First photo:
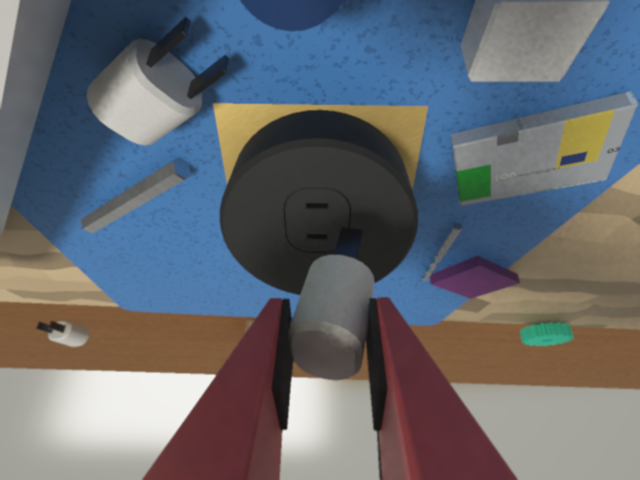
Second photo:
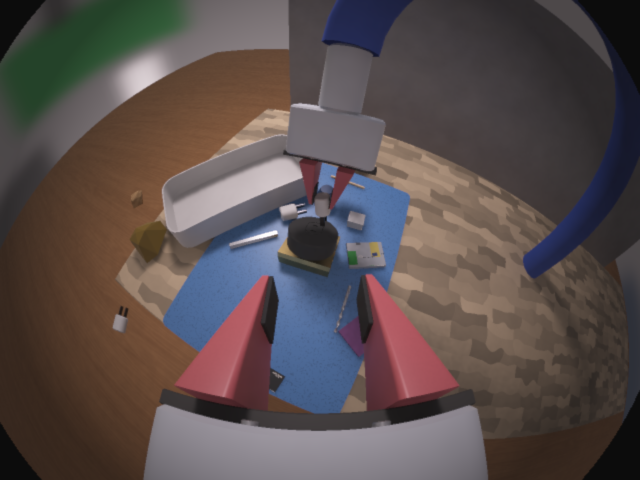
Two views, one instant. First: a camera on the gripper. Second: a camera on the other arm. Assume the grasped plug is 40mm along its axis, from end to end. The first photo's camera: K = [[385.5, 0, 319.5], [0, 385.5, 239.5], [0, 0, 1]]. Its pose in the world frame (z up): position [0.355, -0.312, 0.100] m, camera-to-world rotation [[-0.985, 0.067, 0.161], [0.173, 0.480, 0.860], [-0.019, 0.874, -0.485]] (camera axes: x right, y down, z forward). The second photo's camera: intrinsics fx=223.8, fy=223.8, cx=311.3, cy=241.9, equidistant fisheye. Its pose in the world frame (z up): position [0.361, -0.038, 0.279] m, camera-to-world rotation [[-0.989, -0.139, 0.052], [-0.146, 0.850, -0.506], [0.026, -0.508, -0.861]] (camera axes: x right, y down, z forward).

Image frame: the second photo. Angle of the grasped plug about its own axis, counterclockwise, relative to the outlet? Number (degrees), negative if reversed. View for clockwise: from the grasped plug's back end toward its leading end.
+2
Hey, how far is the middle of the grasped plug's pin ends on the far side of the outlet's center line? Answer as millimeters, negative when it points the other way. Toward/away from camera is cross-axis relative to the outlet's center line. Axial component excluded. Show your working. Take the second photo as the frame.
The second photo: leading end at x=323, y=223, outlet at x=314, y=227
The first photo: leading end at x=351, y=245, outlet at x=317, y=222
Let g be the gap along the axis, d the offset away from the second photo's camera, and s the offset to the right in the second photo
s ≈ 10.8 mm
In the second photo it looks 8.0 mm out along the axis: 0.82 g + 0.57 d - 0.01 s = 8.0
In the first photo it looks 6.6 mm out along the axis: 0.61 g - 0.78 d - 0.15 s = 6.6
Solving: g = 11.2 mm, d = -1.8 mm
Answer: -1.8
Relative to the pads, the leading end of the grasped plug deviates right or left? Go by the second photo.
right
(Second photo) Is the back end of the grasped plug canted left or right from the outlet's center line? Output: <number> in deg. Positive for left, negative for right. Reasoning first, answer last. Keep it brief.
Leading end at x=323, y=223
30 mm back along its center line: x=322, y=202
If it were straight, that would be at x=327, y=203
The difference has a component of 5.3 px left
At about 0.82 px/mm, that's 5.3 / 0.82 = 6.5 mm
Its back end leans asin(6.5 / 30) = 13° that way, so its leading end points right
Answer: +13
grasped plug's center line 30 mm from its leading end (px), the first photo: x=331, y=323
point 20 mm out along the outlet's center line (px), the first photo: x=315, y=264
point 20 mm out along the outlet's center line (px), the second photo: x=316, y=215
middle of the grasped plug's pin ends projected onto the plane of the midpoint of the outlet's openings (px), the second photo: x=322, y=230
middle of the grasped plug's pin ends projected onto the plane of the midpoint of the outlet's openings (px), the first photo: x=350, y=223
